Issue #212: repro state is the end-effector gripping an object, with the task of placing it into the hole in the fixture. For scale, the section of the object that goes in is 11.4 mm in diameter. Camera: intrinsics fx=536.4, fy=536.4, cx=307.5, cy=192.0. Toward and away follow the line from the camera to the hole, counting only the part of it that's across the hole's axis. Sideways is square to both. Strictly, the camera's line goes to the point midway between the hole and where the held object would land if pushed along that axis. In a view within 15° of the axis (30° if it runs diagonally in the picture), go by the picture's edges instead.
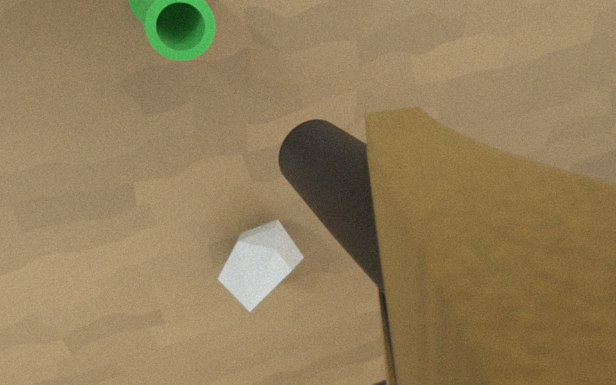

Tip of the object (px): (311, 153)
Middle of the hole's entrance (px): (180, 27)
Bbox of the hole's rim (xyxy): [156, 2, 205, 50]
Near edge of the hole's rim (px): (167, 5)
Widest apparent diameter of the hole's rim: 50 px
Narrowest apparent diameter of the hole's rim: 48 px
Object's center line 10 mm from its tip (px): (347, 184)
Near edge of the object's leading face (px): (296, 125)
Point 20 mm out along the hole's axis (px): (193, 54)
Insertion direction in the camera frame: [-0.33, -0.54, 0.77]
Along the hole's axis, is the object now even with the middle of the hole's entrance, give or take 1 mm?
No
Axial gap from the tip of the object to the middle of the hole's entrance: 79.3 mm
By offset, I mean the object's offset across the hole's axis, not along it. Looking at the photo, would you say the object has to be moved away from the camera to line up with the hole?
Yes
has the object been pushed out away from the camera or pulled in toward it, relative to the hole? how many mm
pulled in toward the camera, 2.7 mm
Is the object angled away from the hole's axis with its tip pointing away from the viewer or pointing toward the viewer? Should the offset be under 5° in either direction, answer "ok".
ok
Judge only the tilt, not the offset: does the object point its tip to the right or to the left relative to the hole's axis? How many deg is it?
Left, 8°
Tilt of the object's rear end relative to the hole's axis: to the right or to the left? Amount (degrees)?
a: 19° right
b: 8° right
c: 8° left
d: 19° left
b
